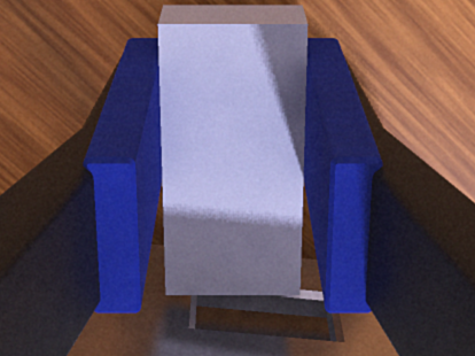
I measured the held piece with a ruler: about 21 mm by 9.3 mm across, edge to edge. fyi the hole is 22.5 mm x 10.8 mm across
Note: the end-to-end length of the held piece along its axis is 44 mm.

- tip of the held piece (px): x=232, y=277
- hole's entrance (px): x=265, y=309
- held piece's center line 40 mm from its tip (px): x=232, y=43
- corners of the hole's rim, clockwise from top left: x=198, y=283, x=330, y=296, x=337, y=337, x=195, y=324
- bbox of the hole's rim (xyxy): [195, 283, 337, 337]
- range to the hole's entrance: 14.7 cm
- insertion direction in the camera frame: [-0.11, 0.95, 0.30]
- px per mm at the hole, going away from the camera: 3.8
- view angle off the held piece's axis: 55.6°
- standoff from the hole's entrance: 5.2 mm
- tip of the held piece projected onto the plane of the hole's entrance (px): x=229, y=305
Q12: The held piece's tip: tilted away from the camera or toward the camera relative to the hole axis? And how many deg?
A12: away, 0.9°
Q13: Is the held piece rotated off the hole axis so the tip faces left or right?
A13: right
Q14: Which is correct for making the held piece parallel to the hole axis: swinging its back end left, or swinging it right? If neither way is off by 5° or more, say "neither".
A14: right
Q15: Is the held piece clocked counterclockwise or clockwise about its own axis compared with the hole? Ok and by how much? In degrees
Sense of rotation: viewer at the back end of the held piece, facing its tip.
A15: 0.0°
